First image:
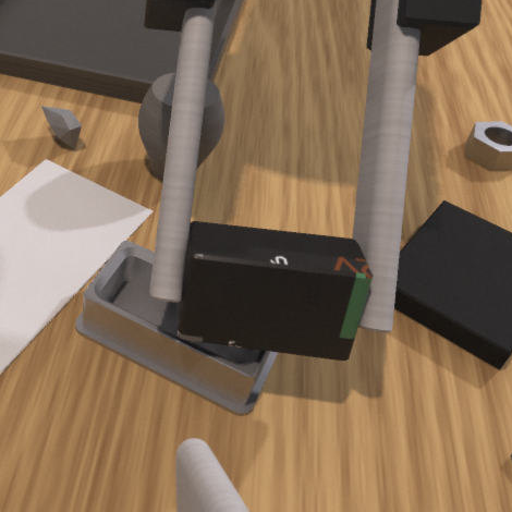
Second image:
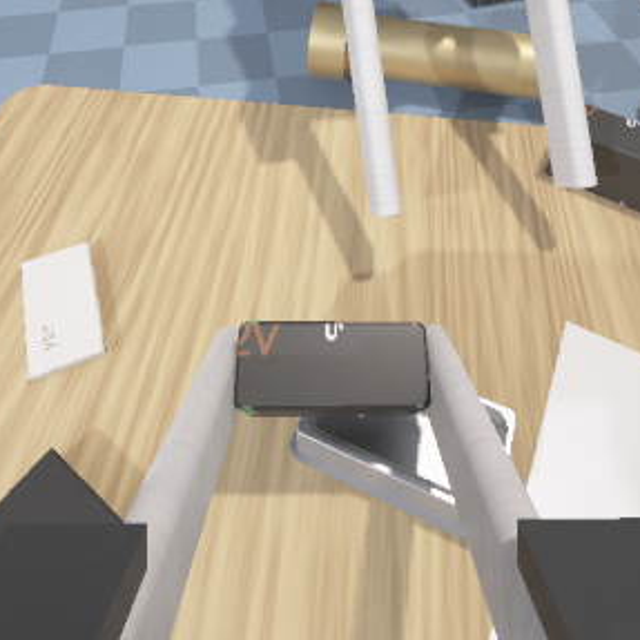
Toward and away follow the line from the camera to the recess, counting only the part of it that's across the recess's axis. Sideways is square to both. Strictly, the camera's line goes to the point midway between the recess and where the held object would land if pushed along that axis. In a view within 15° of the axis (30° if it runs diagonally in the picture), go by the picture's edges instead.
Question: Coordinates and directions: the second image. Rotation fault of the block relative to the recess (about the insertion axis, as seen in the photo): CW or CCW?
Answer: CCW

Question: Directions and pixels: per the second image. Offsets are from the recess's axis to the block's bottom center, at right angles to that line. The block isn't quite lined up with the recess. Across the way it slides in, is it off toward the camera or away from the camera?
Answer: away

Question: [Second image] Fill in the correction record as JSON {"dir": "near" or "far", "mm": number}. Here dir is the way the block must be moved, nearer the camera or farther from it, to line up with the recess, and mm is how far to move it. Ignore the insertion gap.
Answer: {"dir": "near", "mm": 5.2}

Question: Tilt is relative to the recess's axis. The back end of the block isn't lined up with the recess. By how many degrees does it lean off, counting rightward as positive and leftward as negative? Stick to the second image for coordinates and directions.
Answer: +4°

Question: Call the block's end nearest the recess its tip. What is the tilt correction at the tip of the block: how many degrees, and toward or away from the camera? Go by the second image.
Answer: 15° toward the camera

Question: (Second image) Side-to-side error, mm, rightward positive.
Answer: -22.1 mm

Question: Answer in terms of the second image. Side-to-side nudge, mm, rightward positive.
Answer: 22.1 mm

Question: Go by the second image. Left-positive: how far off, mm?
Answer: 22.1 mm
